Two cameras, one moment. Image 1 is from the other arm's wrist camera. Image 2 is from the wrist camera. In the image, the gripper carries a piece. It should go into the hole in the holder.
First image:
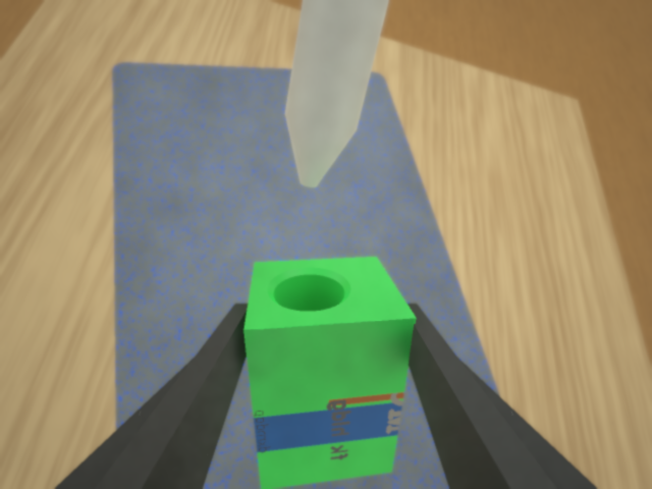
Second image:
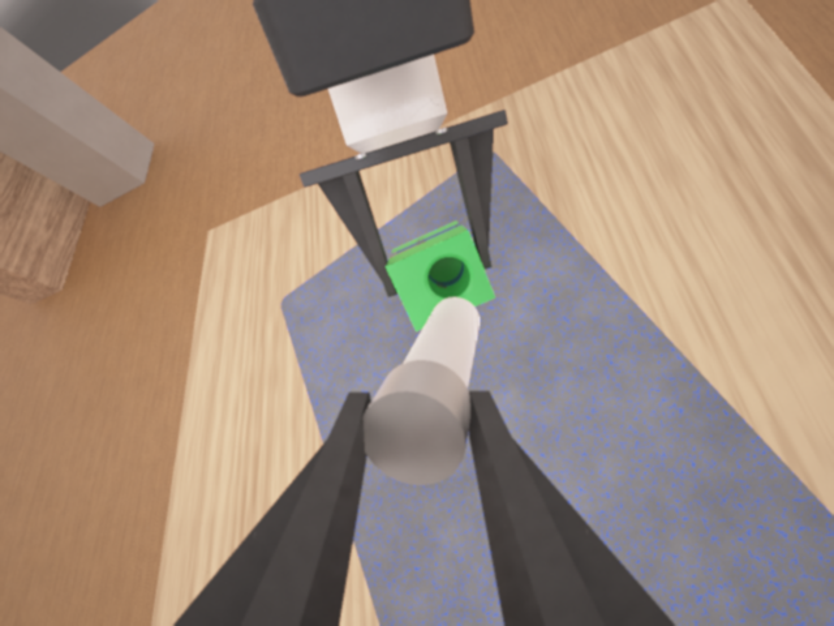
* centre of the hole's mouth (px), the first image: (309, 286)
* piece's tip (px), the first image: (308, 184)
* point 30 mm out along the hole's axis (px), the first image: (308, 181)
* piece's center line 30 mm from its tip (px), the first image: (333, 58)
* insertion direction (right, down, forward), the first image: [-0.02, 0.92, 0.40]
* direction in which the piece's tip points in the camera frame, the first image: [-0.22, 0.88, 0.42]
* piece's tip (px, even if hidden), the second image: (459, 308)
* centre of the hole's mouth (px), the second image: (449, 278)
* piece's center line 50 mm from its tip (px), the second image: (441, 357)
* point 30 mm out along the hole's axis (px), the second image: (454, 294)
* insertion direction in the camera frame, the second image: [0.00, -0.28, 0.96]
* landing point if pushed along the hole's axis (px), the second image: (453, 292)
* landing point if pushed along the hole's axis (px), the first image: (308, 274)
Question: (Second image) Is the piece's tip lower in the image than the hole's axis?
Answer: yes
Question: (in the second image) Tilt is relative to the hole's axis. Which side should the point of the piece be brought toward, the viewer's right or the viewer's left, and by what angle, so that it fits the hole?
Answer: The viewer's left, 12°
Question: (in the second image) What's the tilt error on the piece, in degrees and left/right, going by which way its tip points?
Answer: 12° right
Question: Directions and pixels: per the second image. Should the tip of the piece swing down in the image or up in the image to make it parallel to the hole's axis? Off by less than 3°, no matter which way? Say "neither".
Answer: neither
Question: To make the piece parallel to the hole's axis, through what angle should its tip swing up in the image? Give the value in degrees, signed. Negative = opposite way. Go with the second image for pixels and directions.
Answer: -1
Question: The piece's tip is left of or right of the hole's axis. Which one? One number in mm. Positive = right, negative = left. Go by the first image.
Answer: -0.1
